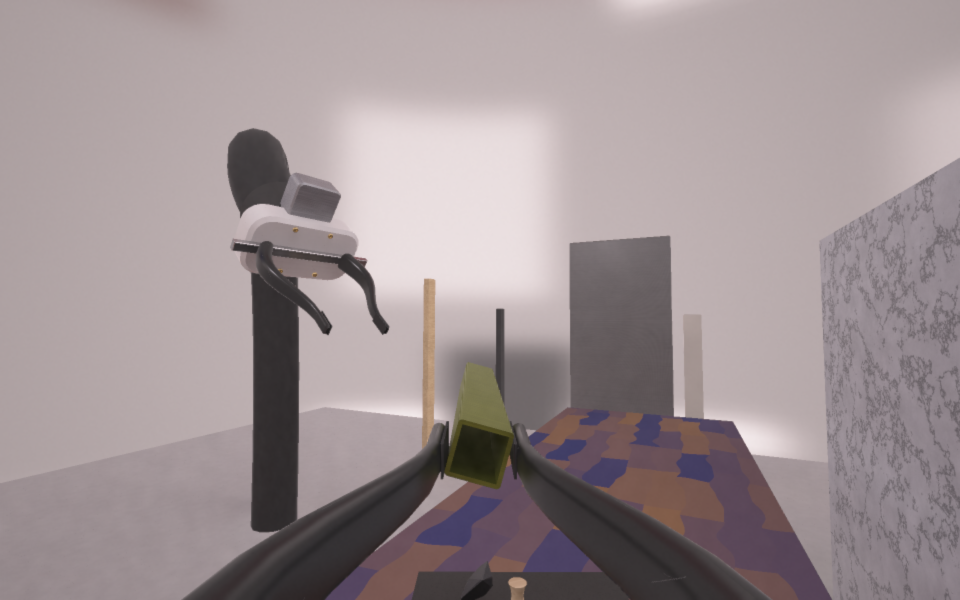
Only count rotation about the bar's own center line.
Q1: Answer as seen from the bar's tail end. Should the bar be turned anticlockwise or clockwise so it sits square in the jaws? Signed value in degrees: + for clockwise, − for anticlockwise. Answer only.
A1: -15
